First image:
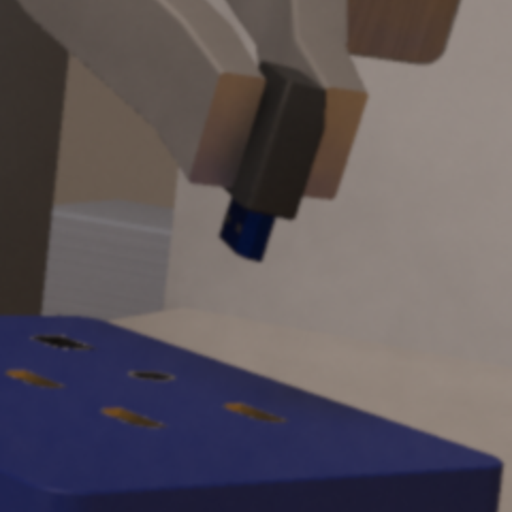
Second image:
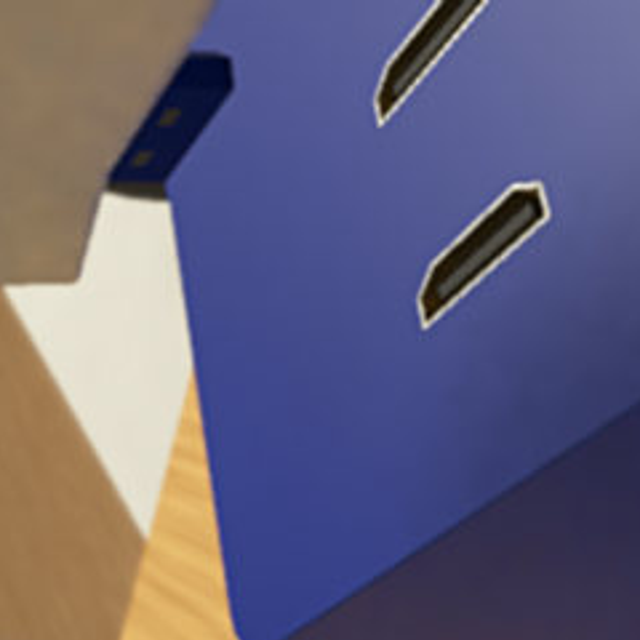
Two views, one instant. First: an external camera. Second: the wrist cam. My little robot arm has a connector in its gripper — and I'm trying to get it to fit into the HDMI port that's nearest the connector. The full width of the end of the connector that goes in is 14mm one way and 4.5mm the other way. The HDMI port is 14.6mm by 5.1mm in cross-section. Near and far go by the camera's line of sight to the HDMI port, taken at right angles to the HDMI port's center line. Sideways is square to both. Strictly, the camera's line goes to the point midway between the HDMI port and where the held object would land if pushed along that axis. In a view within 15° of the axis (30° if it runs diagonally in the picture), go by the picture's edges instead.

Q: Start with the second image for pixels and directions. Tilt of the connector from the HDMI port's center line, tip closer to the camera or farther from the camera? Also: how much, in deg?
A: 2 degrees closer
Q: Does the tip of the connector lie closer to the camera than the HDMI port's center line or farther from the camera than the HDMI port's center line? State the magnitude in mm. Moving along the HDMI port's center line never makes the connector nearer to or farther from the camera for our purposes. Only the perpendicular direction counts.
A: 6.2 mm farther
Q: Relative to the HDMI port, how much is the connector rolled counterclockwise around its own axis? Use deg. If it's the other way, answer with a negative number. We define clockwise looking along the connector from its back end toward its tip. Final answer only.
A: -16
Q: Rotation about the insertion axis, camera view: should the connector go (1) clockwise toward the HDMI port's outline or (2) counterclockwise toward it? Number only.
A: 2
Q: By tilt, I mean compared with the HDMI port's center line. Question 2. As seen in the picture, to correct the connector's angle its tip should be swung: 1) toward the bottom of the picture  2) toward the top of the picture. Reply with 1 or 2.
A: 1
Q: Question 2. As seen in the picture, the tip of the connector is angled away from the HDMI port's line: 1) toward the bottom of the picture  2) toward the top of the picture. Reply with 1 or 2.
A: 2
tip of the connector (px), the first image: (237, 248)
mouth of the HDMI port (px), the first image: (252, 412)
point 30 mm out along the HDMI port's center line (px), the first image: (270, 246)
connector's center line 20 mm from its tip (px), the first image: (272, 141)
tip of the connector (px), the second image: (197, 113)
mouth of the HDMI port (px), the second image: (477, 251)
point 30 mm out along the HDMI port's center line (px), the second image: (207, 176)
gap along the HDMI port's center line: 29.6 mm
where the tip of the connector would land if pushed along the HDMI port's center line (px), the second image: (458, 191)
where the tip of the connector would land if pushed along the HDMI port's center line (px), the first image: (219, 415)
